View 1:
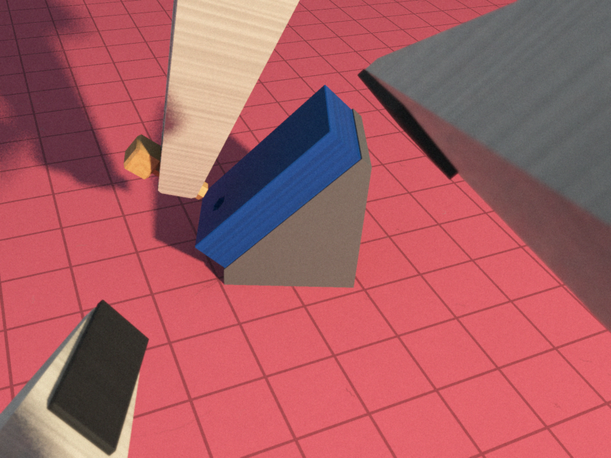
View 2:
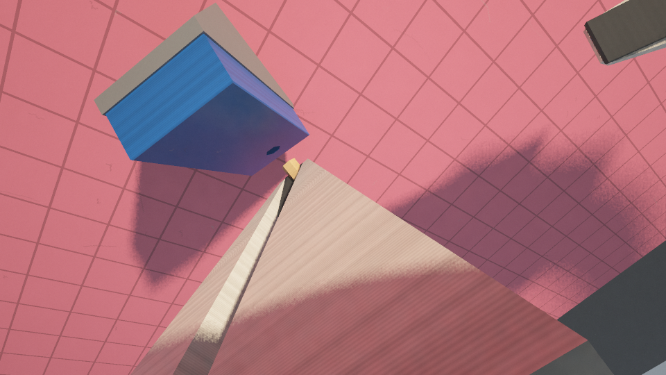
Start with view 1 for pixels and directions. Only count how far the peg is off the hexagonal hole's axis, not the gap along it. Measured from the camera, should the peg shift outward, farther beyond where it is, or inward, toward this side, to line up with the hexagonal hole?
Outward
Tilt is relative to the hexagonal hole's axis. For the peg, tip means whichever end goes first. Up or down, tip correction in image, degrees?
Down 6°
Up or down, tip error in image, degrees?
Up 6°
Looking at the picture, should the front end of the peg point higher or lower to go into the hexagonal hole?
lower
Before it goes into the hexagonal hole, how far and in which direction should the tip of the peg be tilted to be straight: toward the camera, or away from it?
3° toward the camera
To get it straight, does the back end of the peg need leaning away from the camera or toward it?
Away from the camera
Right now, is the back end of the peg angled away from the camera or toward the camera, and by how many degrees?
Toward the camera, 3 degrees
